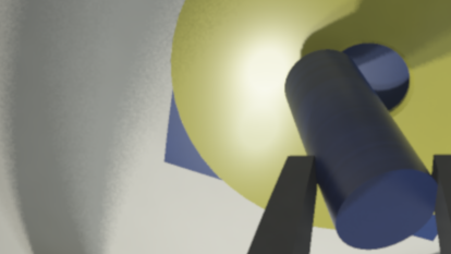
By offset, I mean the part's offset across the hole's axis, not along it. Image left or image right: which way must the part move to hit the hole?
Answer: Image right
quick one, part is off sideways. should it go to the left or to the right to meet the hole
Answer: to the right
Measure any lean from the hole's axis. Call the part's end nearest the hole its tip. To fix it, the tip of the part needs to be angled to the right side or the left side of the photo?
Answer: It needs to be angled to the right side.
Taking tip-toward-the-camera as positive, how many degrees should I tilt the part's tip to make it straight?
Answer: -3 degrees
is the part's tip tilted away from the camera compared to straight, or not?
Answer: no
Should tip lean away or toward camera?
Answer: away
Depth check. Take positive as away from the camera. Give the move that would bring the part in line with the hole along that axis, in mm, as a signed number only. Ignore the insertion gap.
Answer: +2
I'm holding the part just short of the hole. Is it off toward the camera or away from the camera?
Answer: It's off toward the camera.
